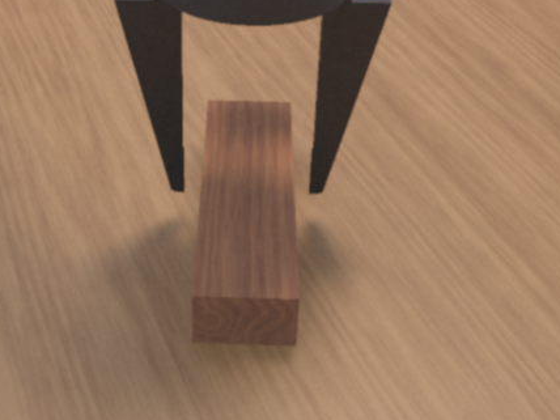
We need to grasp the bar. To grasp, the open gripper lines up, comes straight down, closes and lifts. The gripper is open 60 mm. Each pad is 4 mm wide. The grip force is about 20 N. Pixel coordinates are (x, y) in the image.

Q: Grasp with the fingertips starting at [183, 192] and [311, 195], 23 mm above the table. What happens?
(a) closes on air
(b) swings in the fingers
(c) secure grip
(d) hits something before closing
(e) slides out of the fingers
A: c
